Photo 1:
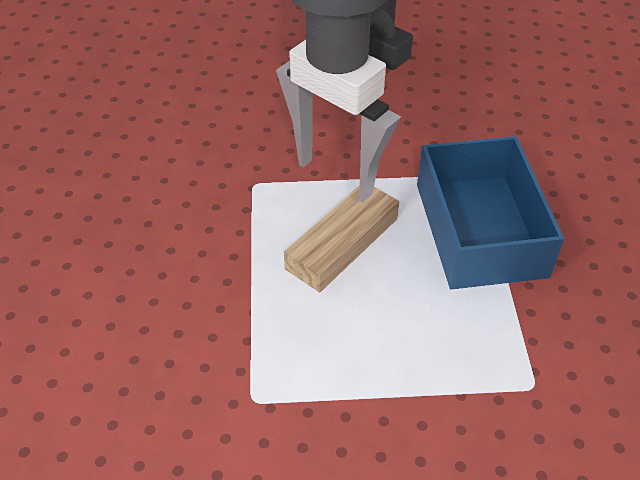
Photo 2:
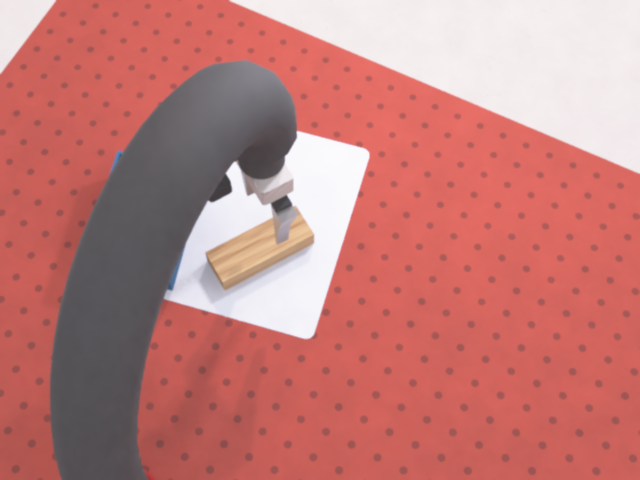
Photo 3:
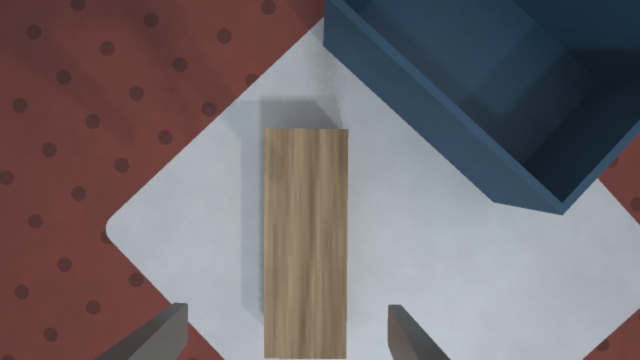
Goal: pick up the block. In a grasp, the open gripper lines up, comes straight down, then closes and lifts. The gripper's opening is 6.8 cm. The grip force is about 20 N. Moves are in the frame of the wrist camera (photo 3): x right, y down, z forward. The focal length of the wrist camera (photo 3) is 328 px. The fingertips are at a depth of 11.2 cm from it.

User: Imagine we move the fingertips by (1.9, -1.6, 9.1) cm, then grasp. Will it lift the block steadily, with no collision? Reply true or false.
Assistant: false
